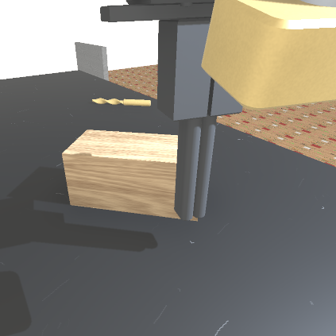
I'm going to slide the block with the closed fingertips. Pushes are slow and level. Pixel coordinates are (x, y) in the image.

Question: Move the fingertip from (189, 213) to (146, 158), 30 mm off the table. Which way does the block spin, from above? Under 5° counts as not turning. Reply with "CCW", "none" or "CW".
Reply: CCW
